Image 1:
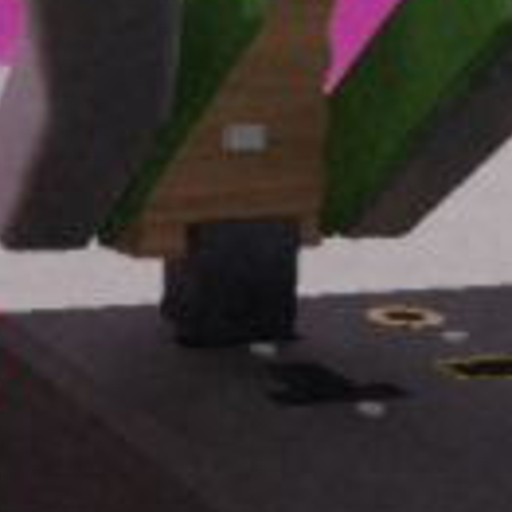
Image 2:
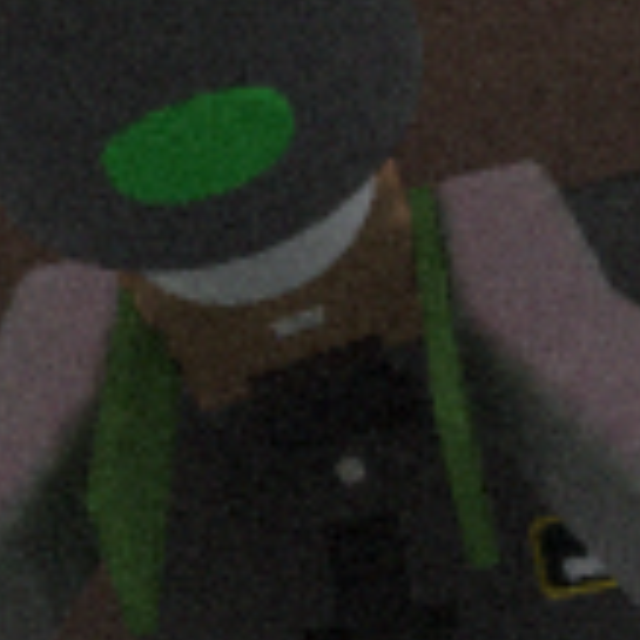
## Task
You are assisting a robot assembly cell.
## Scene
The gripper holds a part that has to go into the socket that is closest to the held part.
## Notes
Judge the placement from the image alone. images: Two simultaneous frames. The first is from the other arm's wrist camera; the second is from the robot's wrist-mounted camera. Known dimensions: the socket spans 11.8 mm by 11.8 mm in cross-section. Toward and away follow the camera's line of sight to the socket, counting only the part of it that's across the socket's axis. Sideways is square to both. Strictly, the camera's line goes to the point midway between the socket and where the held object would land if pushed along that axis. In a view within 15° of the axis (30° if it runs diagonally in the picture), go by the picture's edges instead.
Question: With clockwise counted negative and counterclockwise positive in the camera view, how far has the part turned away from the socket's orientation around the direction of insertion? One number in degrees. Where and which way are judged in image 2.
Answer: +8°
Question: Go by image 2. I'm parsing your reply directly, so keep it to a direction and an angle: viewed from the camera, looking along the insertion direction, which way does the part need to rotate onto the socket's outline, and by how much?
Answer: clockwise 8°
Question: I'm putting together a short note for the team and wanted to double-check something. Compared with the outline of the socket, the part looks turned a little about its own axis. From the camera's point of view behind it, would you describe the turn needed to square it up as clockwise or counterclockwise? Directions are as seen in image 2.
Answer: Clockwise
